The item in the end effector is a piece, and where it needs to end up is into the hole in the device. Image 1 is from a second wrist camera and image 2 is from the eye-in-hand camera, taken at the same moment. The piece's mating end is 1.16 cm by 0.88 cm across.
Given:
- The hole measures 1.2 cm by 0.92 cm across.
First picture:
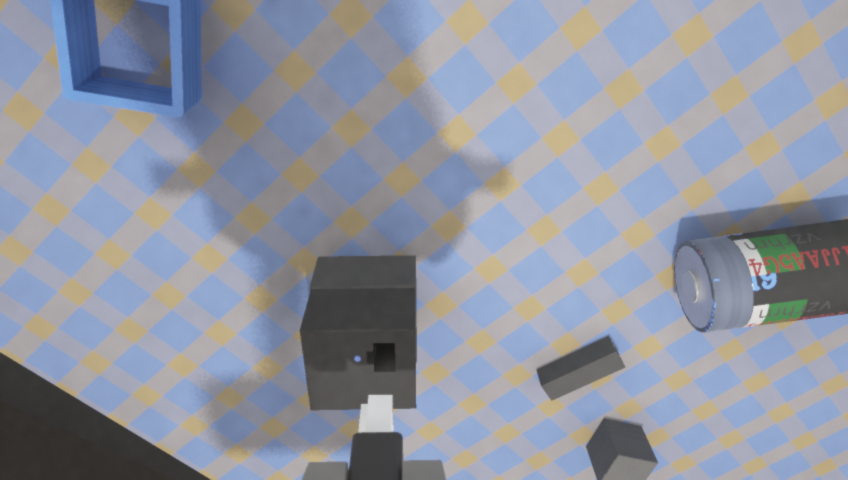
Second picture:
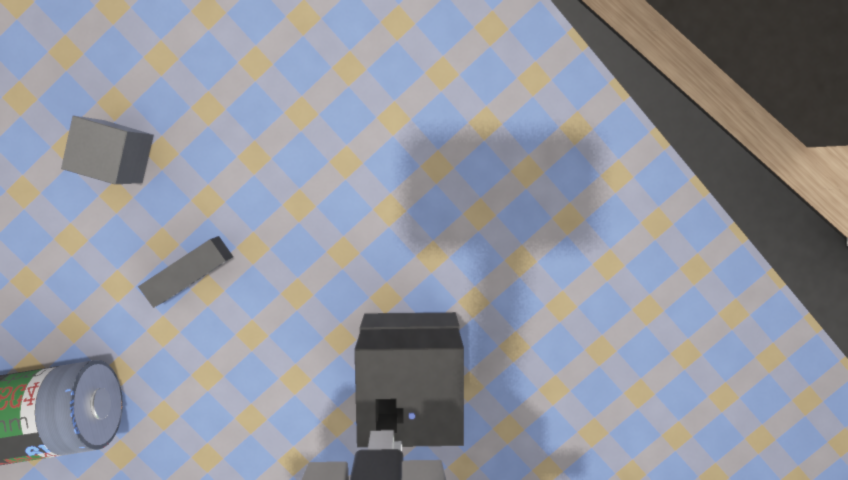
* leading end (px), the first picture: (381, 409)
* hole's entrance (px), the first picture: (384, 357)
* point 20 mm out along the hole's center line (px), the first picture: (381, 404)
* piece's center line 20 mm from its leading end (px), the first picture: (377, 468)
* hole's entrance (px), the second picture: (386, 416)
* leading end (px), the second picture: (382, 449)
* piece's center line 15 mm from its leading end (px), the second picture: (379, 477)
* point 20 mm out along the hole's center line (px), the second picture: (382, 445)
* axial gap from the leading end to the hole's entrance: 22.0 mm
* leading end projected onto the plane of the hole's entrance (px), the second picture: (386, 416)
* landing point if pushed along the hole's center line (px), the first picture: (384, 357)
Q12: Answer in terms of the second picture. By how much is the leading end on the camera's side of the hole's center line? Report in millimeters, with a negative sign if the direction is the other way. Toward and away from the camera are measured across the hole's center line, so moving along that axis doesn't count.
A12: 0.0
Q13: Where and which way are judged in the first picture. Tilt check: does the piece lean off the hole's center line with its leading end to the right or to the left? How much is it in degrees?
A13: 0°
